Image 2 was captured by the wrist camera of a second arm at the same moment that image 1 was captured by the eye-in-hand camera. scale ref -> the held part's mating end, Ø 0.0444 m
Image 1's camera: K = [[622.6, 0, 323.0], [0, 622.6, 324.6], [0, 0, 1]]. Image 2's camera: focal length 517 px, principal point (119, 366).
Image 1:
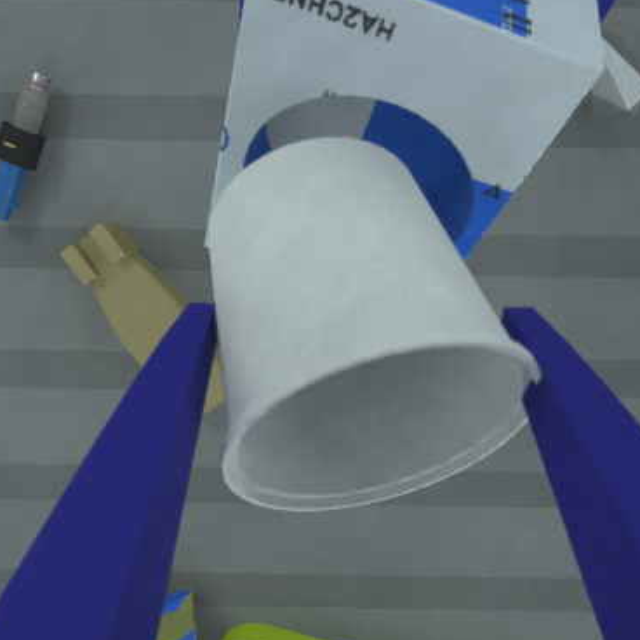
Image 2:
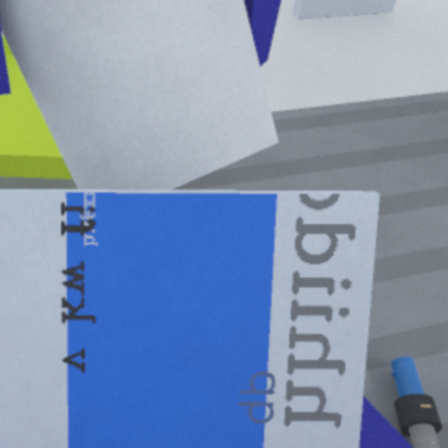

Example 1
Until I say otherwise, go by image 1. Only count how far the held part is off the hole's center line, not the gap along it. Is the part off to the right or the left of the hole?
It's off to the left.
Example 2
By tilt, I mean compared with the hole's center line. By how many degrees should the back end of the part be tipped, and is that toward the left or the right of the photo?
24°, toward the left.
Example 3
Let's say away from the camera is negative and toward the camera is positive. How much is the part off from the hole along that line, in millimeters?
-2.0 mm
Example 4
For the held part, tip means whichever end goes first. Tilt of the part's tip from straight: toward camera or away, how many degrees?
Away, 6°
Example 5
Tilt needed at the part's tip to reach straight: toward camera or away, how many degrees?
Toward, 6°
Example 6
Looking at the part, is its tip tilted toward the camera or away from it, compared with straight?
away
